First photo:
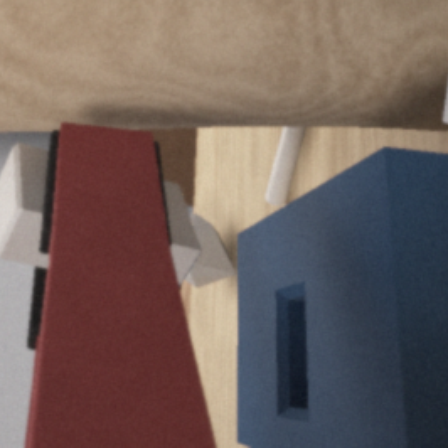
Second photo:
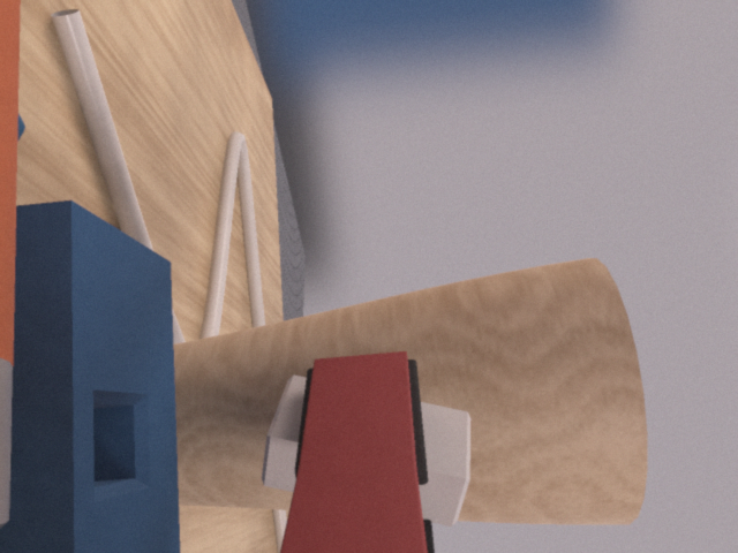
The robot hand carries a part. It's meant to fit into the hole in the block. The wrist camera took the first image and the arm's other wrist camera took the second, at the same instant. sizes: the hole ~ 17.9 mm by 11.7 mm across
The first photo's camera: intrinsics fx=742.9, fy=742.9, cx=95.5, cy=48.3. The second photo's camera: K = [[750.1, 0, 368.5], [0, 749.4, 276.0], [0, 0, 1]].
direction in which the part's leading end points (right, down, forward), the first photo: [0.91, 0.28, 0.29]
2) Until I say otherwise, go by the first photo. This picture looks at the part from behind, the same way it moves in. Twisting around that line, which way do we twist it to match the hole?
Clockwise.
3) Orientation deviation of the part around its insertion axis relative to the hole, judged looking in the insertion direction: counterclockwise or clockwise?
counterclockwise
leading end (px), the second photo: (275, 427)
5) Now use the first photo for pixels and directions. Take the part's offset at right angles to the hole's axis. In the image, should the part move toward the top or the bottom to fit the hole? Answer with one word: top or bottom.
bottom
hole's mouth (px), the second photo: (123, 442)
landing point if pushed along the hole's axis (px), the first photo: (288, 249)
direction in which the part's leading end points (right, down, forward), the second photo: [-0.98, -0.20, 0.04]
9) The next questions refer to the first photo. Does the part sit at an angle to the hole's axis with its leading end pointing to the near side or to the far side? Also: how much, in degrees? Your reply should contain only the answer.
16° to the far side
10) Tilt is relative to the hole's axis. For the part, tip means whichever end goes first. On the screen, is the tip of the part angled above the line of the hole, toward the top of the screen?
No
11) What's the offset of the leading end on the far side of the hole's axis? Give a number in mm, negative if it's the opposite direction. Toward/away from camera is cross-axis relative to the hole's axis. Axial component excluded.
2.3
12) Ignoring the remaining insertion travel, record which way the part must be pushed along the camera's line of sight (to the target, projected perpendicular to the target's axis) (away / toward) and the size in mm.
Toward, 2.3 mm
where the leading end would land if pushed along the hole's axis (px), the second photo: (161, 436)
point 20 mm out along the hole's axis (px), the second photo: (254, 431)
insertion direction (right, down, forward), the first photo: [0.99, 0.12, 0.06]
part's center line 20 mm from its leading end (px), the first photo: (77, 214)
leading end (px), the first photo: (179, 238)
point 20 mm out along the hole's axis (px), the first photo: (176, 339)
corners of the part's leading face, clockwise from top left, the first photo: (181, 191), (201, 251), (177, 289), (160, 226)
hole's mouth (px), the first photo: (290, 350)
